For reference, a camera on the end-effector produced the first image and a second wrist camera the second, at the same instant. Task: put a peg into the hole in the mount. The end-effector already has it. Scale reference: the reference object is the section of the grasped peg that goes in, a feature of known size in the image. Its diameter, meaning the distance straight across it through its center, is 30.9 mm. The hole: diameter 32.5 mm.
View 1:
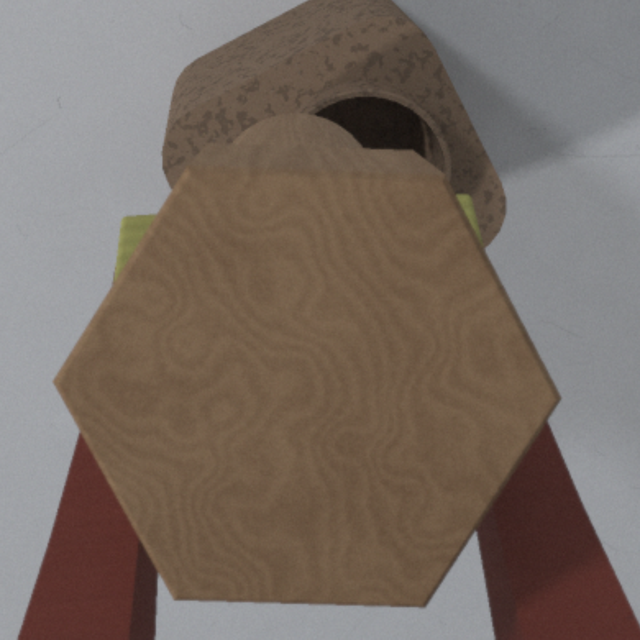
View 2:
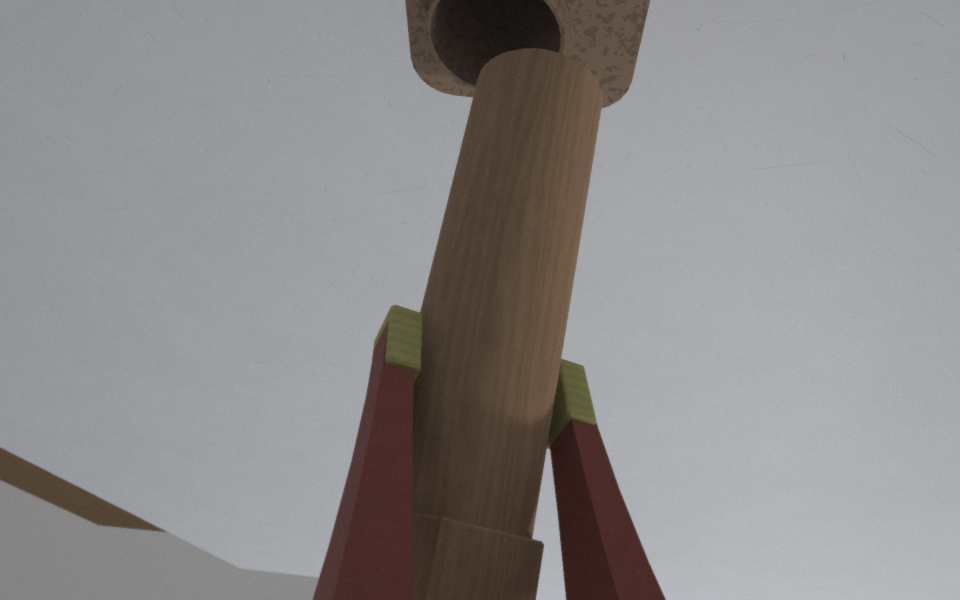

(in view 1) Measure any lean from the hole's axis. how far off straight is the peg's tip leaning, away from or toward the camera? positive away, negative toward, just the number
+11°
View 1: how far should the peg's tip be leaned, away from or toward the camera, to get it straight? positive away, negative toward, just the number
-11°
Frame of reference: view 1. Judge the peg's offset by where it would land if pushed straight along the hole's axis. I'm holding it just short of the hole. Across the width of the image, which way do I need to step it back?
To the right.
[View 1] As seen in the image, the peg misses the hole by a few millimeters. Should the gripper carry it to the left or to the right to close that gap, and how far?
To the right, 14 mm
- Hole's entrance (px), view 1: (364, 176)
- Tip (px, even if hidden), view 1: (295, 194)
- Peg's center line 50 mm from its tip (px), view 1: (298, 235)
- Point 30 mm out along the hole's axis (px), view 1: (384, 227)
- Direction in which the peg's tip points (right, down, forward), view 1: [-0.01, -0.07, 1.00]
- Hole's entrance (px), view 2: (495, 38)
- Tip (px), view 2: (540, 87)
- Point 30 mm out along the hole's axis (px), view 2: (475, 122)
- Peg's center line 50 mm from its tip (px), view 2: (503, 269)
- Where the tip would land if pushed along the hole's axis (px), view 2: (544, 64)
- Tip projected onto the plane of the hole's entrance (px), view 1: (292, 180)
